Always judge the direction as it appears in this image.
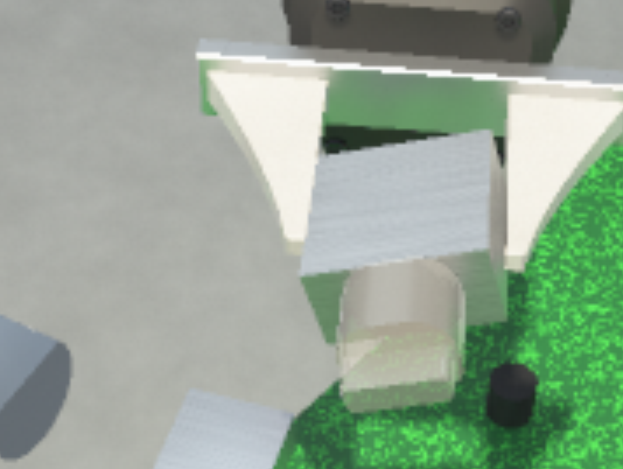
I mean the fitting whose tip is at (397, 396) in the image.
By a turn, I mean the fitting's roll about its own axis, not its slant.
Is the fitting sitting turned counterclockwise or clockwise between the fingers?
counterclockwise
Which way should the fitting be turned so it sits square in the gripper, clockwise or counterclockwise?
clockwise
